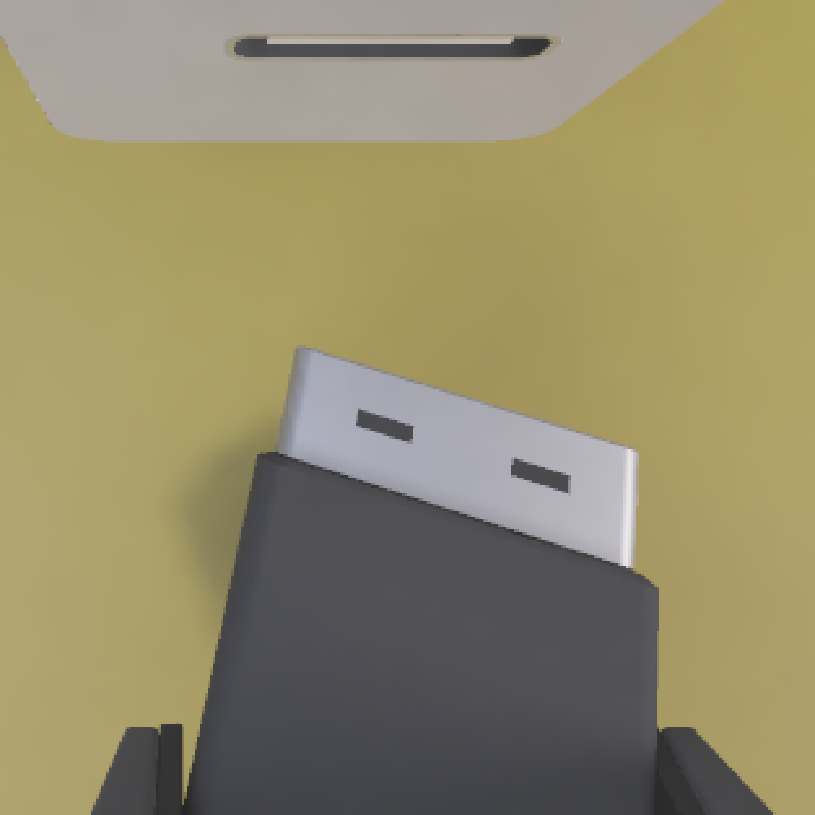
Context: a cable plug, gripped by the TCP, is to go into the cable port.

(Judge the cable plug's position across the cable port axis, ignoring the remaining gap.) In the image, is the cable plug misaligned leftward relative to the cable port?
No
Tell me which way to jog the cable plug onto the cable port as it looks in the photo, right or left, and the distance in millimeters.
Left, 3.1 millimeters
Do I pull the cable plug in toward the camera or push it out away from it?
Pull it in toward the camera, 10.8 mm.
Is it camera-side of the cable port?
No.
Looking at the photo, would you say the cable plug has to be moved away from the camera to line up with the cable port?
No
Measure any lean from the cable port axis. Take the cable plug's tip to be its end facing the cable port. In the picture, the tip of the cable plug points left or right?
right
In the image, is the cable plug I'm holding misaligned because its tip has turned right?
Yes
